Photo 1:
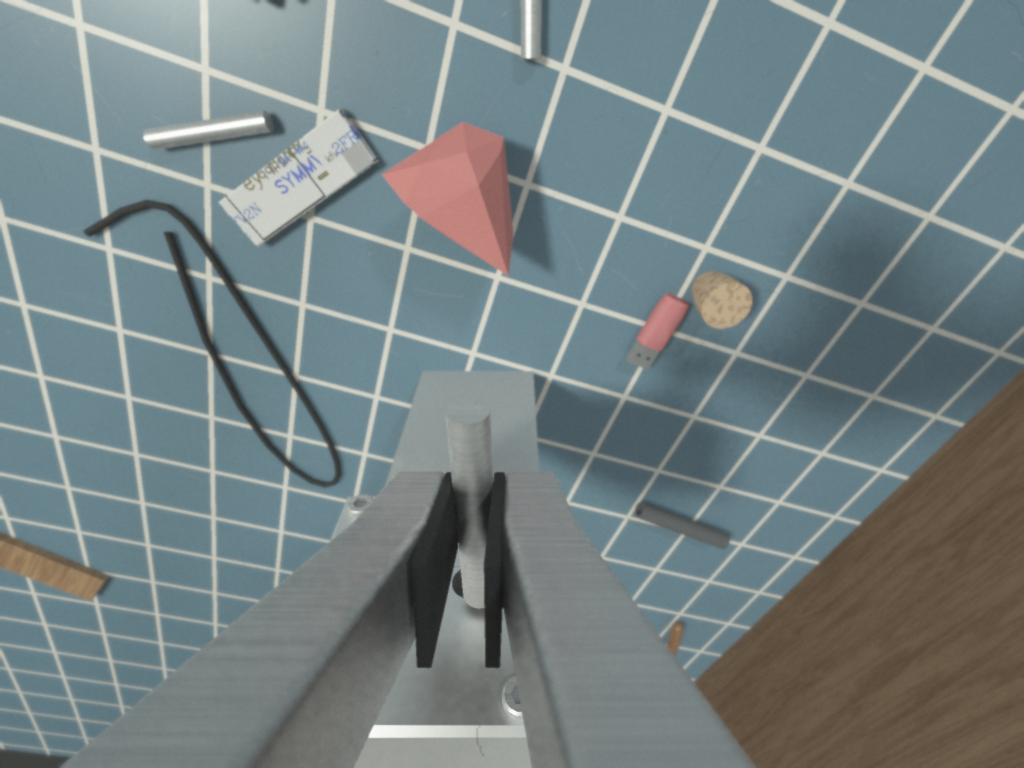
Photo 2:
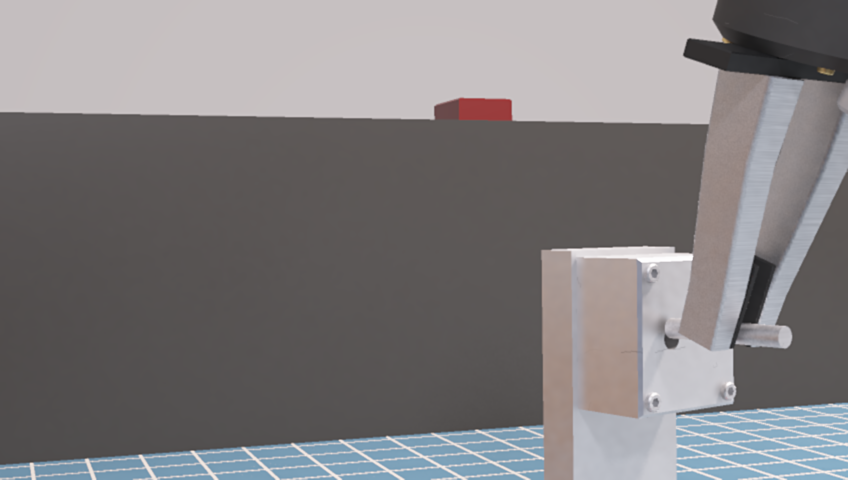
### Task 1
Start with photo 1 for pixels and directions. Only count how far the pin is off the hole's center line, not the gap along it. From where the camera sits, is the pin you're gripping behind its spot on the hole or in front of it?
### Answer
In front

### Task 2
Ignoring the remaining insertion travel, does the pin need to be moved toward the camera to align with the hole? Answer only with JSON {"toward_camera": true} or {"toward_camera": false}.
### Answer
{"toward_camera": false}

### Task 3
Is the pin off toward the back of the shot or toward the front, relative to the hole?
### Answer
Toward the front

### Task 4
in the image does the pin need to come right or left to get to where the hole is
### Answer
left
